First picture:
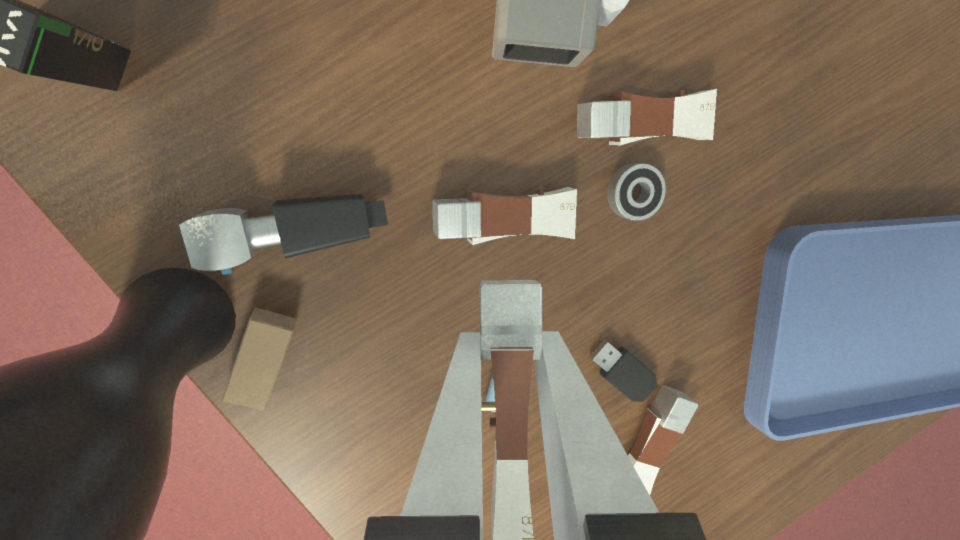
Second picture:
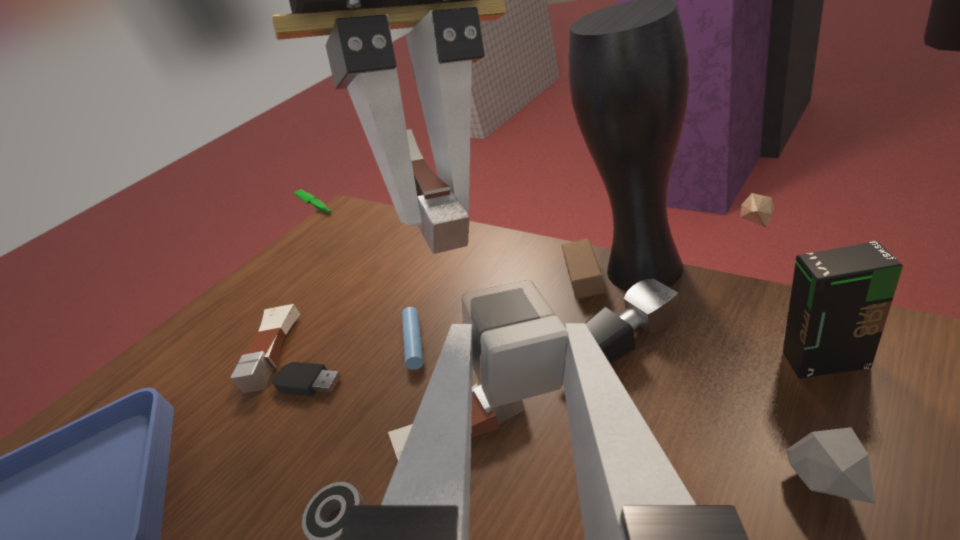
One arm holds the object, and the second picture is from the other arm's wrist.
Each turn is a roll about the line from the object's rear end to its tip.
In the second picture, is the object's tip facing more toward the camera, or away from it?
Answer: Toward
